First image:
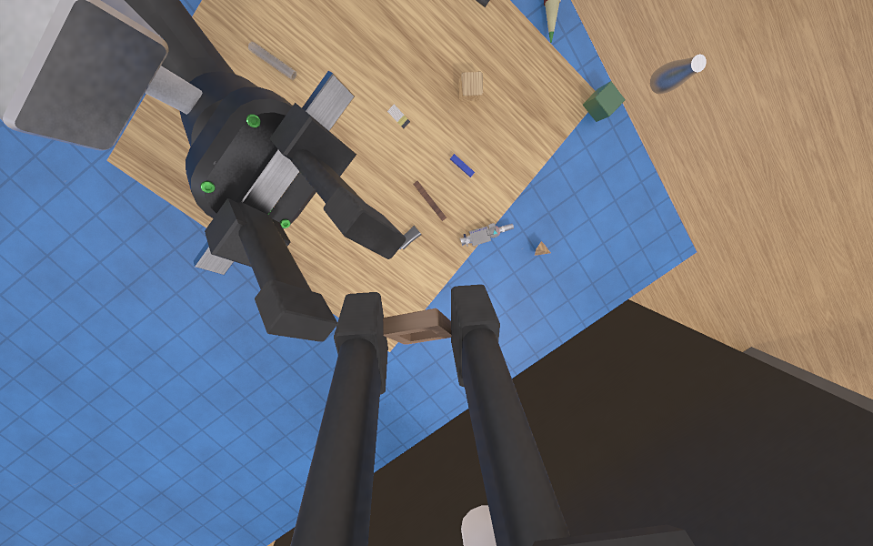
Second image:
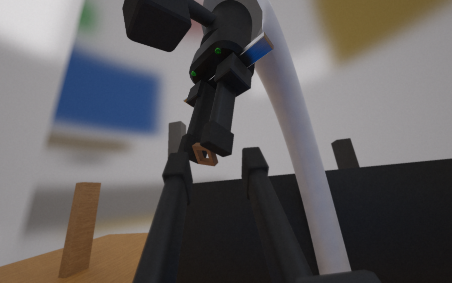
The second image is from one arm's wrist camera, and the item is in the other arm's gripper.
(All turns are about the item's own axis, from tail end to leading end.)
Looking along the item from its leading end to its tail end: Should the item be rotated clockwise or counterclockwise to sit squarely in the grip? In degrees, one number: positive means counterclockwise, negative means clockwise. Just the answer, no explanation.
+19
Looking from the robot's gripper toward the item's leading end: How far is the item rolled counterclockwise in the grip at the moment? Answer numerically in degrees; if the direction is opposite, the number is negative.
+19
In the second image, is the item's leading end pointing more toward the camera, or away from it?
toward
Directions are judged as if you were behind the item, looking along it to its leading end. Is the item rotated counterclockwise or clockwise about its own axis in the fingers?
counterclockwise
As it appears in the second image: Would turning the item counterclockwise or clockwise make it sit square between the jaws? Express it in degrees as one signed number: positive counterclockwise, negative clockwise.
+19
